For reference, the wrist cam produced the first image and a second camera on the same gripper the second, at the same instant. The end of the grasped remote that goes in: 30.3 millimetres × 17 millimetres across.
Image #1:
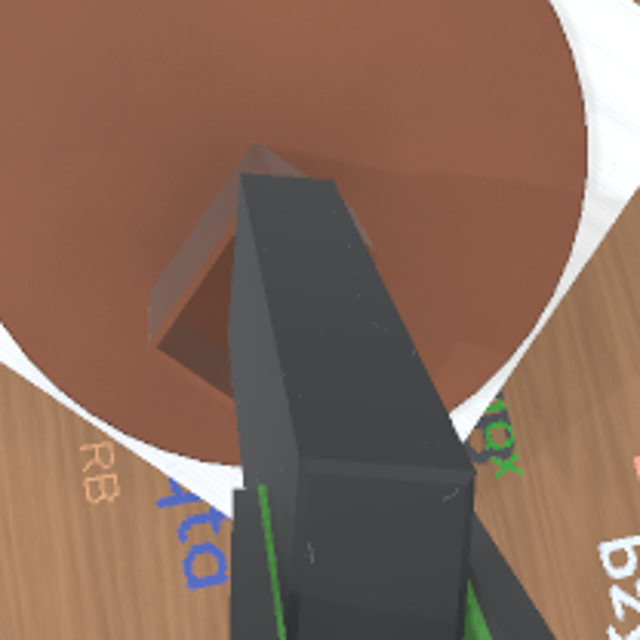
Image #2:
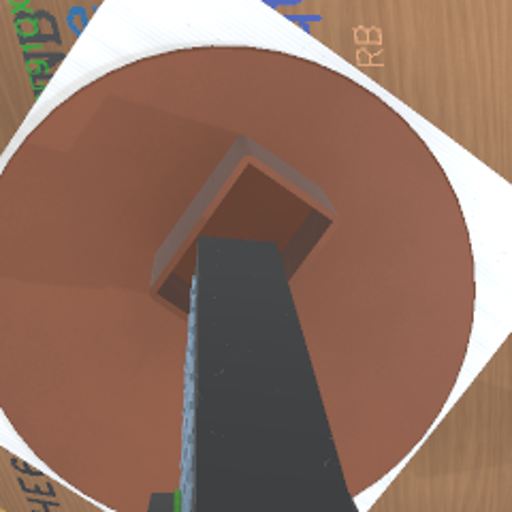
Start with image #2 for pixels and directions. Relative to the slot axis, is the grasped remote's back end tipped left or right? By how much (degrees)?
0°
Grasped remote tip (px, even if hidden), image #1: x=279, y=257
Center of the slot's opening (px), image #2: x=244, y=257
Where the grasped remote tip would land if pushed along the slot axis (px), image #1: x=278, y=250
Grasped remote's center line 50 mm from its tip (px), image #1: x=302, y=344
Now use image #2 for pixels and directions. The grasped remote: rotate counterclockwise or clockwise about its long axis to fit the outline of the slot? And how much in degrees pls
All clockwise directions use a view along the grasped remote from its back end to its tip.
Clockwise, 30°
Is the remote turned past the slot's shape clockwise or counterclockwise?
counterclockwise
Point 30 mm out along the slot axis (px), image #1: x=272, y=354
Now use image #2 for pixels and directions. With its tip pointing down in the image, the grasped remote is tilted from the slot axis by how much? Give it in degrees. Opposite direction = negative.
0
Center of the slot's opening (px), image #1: x=262, y=302
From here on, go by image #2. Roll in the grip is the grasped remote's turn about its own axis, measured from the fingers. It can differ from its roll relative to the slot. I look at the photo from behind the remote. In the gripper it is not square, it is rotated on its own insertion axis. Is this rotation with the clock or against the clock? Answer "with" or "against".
with
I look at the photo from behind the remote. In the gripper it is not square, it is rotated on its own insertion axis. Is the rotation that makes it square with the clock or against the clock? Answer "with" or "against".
against
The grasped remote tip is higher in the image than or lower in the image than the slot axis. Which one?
Lower
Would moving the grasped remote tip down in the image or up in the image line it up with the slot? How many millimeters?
Up, 9.6 mm
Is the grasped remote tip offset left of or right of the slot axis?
Left
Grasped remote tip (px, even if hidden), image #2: x=230, y=304
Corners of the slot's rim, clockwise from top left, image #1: x=266, y=187, x=368, y=256, x=258, y=417, x=156, y=347
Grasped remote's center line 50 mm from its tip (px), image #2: x=238, y=382
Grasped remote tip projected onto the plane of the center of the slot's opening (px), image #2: x=230, y=298
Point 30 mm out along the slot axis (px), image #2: x=249, y=293
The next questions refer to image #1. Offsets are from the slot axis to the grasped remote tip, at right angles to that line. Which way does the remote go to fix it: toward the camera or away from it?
Away from the camera, 8.7 mm.
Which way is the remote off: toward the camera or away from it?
Toward the camera, 8.7 mm.
